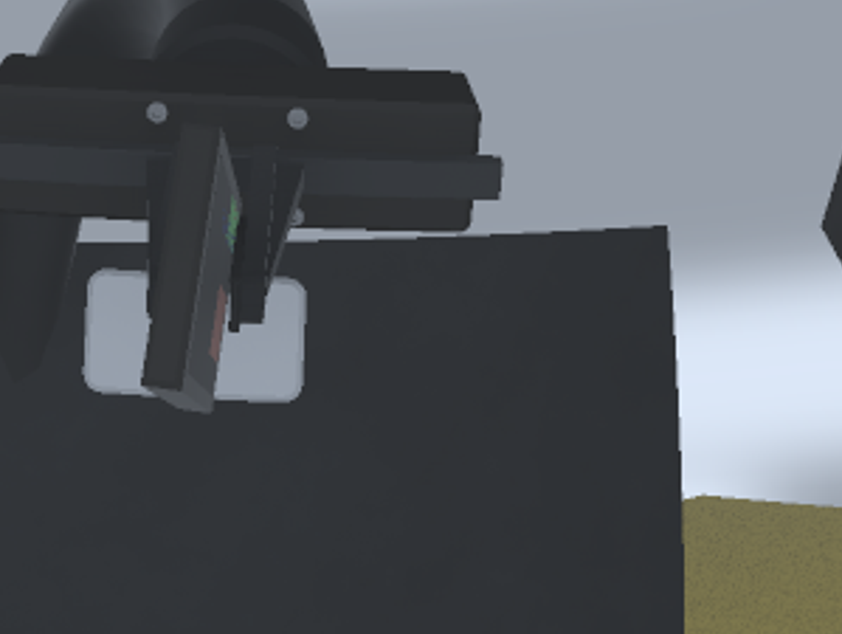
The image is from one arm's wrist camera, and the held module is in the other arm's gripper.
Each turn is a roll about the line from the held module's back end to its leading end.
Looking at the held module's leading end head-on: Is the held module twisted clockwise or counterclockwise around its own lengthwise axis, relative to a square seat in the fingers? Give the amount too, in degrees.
5° clockwise
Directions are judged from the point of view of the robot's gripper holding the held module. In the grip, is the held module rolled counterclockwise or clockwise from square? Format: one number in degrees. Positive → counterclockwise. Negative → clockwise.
5
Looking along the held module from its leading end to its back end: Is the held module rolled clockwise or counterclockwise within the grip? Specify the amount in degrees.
5° clockwise
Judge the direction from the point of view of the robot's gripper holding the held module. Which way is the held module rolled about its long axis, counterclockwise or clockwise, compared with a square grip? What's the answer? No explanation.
counterclockwise
